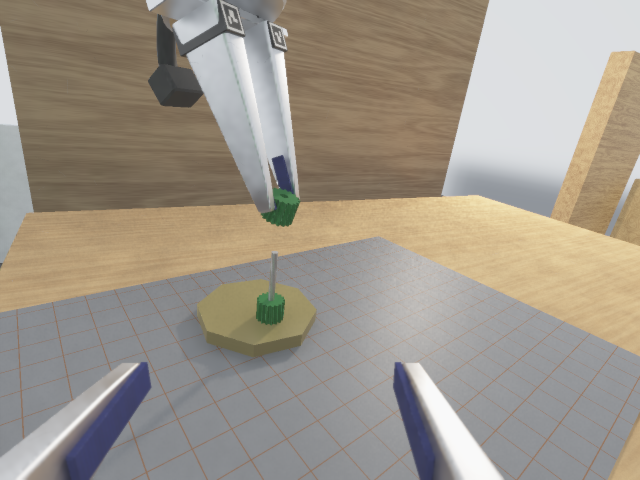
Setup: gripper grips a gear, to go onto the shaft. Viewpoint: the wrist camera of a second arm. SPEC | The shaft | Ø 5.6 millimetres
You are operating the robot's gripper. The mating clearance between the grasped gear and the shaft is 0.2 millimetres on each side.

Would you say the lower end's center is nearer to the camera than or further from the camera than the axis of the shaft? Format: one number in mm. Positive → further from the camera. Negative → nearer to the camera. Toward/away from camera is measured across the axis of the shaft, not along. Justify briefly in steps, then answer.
Lower end at (276, 217), shaft at (274, 252)
Gap along the axis ≈ 35.8 mm
Pushed straight on, it lands at (272, 262)
Its miss has a component of 10.5 px nearer to the camera
Scale that way ≈ 0.53 px/mm
Offset = 10.5 / 0.53 = 19.8 mm
=> -19.8

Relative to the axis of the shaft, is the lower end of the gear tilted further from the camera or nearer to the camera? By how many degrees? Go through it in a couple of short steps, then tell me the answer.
If it were straight, the gear would be seen about 72° from end-on
It's seen about 64° from end-on
Its tail end leans 72 - 64 = 8° nearer to the camera, so its lower end points further from the camera
=> further, 8°

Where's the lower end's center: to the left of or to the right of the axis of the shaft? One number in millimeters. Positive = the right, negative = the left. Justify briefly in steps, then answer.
Lower end at (276, 217), shaft at (274, 252)
Gap along the axis ≈ 35.8 mm
Pushed straight on, it lands at (272, 262)
Its miss has a component of 1.2 px to the left
Scale that way ≈ 1.28 px/mm
Offset = 1.2 / 1.28 = 0.9 mm
=> -0.9

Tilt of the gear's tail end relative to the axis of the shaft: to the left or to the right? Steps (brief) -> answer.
Lower end at (276, 217)
10 mm back along its center line: (280, 206)
If it were straight, that would be at (277, 204)
The difference has a component of 3.4 px to the right
At about 1.41 px/mm, that's 3.4 / 1.41 = 2.4 mm
Its tail end leans asin(2.4 / 10) = 14° that way, so its lower end points to the left
=> right
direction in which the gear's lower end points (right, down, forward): [-0.36, 0.81, 0.45]
